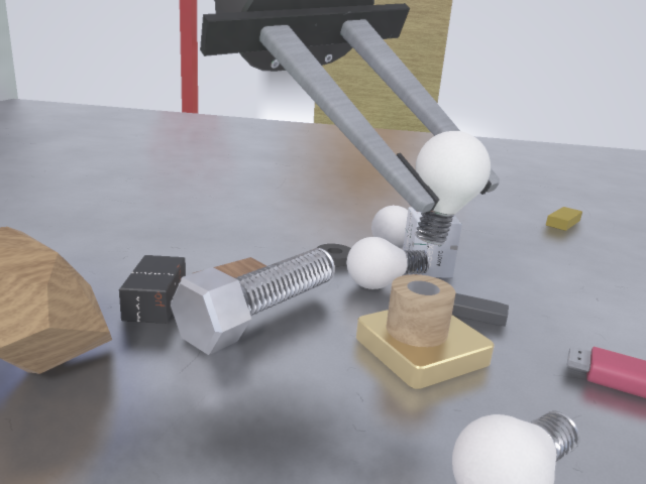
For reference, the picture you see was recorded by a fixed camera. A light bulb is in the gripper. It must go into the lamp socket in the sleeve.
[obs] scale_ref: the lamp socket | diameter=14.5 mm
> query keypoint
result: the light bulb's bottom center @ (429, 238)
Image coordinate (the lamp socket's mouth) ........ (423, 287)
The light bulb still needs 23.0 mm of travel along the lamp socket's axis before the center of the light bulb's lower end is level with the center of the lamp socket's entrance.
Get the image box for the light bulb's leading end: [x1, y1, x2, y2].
[414, 232, 445, 245]
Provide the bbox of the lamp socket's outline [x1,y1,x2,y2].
[407, 280, 439, 295]
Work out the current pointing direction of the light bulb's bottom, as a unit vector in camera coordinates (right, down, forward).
[-0.23, 0.91, 0.33]
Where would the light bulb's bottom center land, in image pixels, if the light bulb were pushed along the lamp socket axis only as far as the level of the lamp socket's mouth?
(422, 287)
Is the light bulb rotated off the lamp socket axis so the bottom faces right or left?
Left
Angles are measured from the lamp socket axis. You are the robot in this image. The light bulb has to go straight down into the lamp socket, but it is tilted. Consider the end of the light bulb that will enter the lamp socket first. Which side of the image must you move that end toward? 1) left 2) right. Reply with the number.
2
